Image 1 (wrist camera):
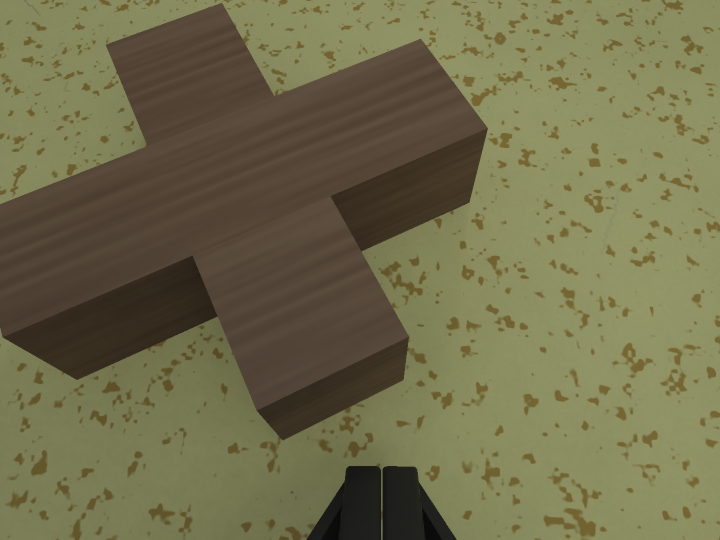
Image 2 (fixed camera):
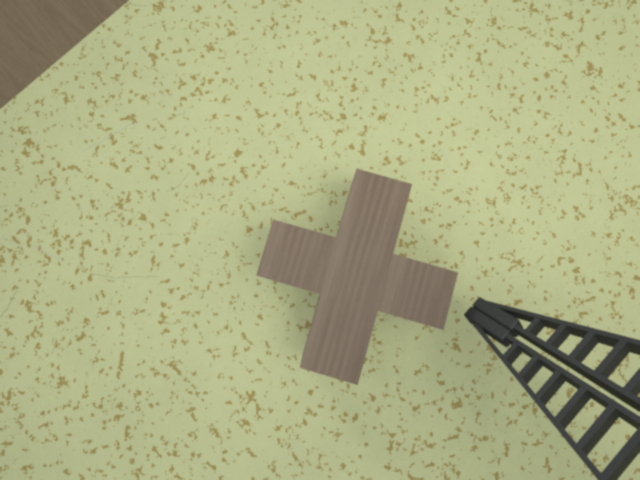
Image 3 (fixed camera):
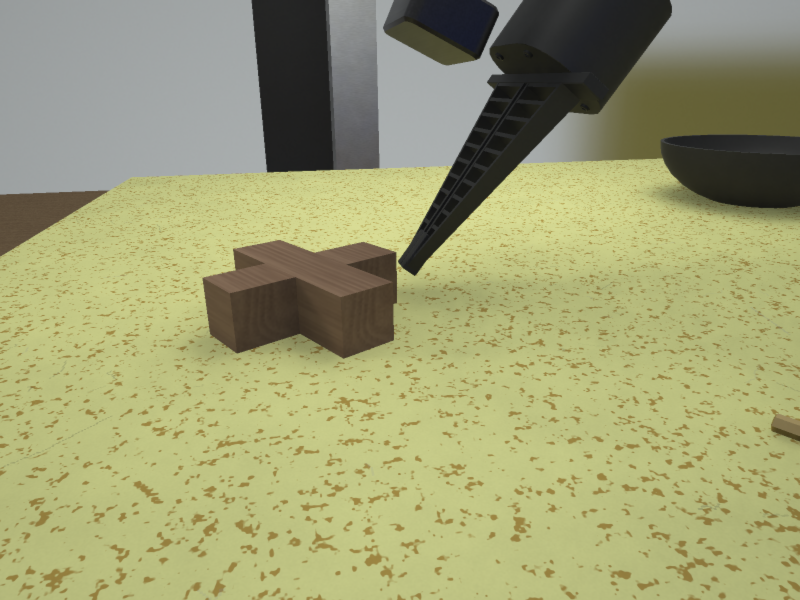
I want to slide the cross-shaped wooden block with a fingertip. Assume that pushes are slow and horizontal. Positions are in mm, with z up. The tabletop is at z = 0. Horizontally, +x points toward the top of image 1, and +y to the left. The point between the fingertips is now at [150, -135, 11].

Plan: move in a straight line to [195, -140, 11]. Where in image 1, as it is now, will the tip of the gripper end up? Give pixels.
[402, 253]

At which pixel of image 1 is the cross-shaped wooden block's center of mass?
[250, 207]

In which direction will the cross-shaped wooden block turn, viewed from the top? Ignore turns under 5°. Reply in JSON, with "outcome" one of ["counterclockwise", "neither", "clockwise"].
{"outcome": "counterclockwise"}

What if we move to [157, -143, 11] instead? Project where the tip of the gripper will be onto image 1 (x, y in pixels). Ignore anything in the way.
[425, 445]
